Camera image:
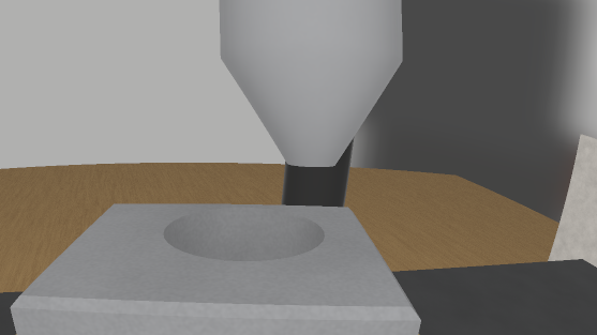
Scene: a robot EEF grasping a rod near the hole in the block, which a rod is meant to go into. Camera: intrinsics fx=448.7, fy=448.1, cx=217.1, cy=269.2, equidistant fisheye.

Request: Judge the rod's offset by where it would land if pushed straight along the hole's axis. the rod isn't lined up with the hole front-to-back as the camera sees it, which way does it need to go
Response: back, away from the camera

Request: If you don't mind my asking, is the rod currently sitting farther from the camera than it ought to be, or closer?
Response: closer

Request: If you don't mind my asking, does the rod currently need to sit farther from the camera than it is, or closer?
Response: farther

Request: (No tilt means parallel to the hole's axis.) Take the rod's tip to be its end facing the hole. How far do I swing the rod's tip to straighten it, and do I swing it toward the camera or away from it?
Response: 4°, away from the camera

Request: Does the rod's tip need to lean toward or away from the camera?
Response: It needs to lean away from the camera.

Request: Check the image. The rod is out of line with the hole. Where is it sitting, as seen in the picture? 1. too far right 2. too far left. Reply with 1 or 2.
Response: 1
